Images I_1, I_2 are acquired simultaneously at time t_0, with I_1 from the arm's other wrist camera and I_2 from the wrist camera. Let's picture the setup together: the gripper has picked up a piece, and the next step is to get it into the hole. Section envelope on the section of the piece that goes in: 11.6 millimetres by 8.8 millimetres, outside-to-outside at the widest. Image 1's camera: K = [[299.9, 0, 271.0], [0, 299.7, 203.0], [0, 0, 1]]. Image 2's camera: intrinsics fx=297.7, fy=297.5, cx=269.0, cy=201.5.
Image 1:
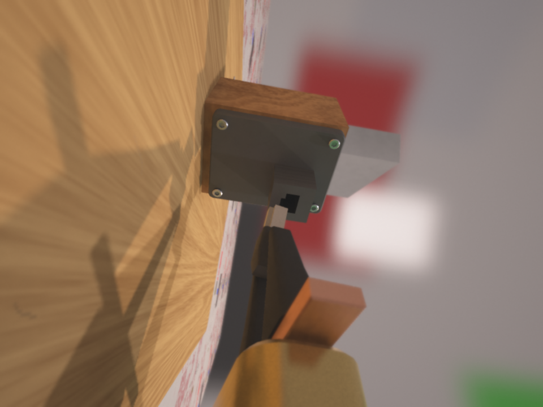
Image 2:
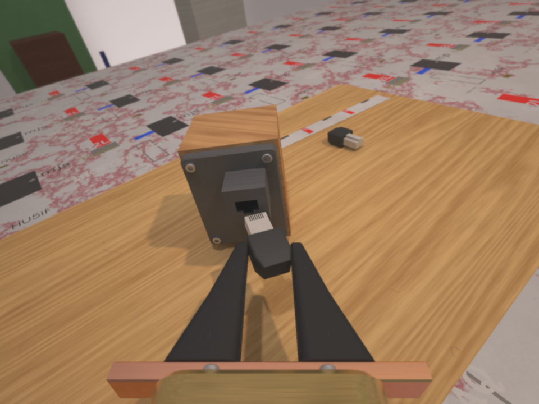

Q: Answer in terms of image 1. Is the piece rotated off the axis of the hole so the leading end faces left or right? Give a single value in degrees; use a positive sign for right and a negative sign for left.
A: 10
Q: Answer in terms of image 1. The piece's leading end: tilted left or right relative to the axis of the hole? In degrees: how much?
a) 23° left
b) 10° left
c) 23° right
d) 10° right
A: d
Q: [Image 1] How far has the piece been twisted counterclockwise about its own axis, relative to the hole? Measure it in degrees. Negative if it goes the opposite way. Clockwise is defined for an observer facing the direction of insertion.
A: -8
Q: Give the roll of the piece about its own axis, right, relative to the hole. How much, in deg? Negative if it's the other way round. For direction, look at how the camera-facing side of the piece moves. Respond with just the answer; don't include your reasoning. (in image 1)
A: 8
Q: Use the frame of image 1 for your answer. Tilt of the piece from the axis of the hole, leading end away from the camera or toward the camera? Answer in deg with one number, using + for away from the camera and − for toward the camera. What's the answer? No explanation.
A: -17
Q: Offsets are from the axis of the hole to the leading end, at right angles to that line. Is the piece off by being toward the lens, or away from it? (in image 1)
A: Away from the lens, 2 mm.
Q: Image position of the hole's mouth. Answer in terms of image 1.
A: (290, 203)
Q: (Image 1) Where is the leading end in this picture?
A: (278, 212)
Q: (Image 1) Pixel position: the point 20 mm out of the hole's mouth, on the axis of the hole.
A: (291, 229)
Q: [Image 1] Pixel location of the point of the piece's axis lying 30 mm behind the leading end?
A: (266, 264)
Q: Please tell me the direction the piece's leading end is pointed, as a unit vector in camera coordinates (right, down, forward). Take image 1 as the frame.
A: [0.20, -0.79, 0.58]
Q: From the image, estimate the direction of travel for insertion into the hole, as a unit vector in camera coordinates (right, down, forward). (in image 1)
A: [0.03, -0.60, 0.80]
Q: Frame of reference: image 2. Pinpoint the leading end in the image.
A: (255, 218)
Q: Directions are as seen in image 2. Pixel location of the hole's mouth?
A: (246, 206)
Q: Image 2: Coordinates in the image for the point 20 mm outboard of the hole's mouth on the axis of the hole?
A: (244, 232)
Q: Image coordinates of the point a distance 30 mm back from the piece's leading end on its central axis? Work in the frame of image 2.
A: (274, 262)
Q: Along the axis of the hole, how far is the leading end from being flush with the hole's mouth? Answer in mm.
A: 4 mm
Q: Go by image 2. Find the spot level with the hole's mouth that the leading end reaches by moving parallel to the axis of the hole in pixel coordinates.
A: (255, 213)
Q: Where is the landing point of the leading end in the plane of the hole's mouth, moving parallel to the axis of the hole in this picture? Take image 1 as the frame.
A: (278, 207)
